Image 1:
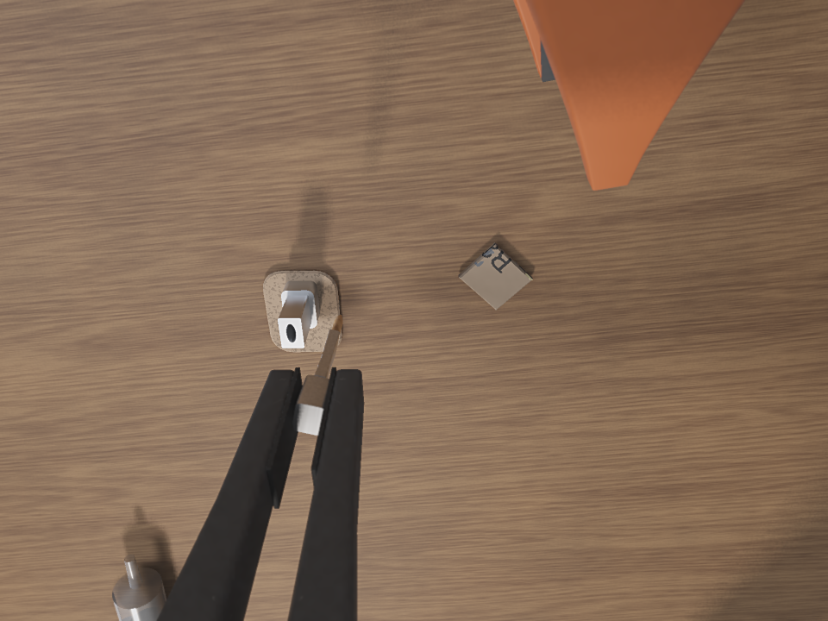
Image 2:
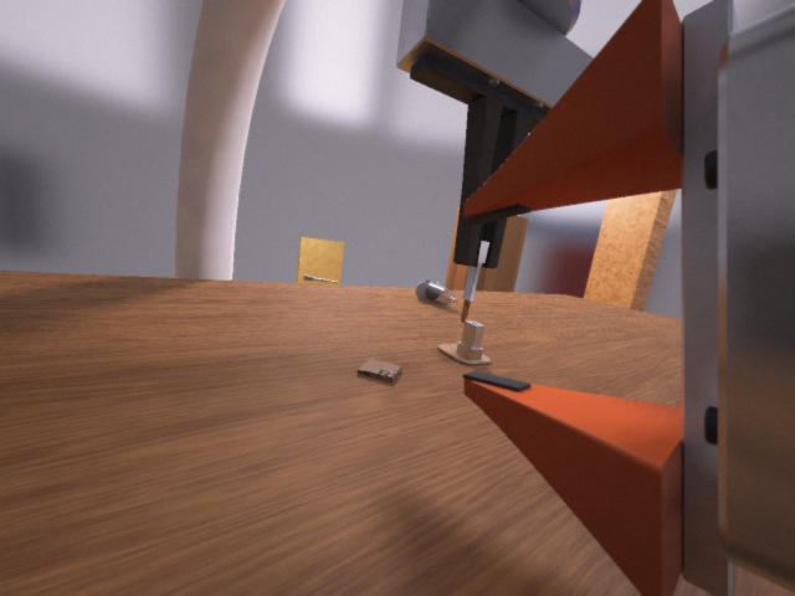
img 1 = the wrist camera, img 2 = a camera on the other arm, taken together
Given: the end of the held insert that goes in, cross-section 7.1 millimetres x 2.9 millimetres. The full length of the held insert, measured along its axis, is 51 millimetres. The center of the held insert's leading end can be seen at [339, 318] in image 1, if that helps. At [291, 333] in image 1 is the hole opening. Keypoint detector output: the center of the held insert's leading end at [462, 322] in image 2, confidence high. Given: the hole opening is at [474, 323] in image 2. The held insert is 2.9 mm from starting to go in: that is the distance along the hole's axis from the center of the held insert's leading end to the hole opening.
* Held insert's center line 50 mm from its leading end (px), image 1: [309, 416]
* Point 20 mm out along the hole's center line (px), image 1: [279, 368]
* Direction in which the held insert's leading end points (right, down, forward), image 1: [0.05, -0.49, 0.87]
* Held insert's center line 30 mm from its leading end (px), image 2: [473, 275]
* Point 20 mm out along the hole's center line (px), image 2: [480, 294]
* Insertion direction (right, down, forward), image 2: [-0.14, 0.98, 0.17]
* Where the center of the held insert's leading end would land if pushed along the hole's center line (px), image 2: [461, 326]
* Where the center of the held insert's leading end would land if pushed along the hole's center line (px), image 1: [340, 314]
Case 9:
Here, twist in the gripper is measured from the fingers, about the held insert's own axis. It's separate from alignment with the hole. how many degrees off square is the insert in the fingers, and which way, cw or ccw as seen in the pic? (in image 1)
14° cw
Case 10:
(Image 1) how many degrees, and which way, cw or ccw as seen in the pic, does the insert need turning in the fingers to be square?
14° ccw
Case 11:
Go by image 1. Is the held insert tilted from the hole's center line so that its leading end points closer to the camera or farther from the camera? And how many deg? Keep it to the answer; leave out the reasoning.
0 degrees
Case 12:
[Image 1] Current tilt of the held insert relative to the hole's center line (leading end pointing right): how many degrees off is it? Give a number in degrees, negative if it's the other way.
3
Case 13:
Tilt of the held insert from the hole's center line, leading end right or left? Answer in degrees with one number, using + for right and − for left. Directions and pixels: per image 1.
3
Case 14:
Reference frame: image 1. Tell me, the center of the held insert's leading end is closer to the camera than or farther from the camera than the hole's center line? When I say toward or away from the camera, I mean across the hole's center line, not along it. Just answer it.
Closer
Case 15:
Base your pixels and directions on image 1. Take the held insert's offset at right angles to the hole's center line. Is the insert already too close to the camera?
Yes
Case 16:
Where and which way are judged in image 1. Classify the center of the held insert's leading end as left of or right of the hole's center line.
Right
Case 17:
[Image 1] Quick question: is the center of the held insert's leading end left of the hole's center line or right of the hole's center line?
Right
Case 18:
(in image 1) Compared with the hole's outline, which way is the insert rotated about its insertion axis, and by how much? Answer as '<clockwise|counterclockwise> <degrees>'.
clockwise 14
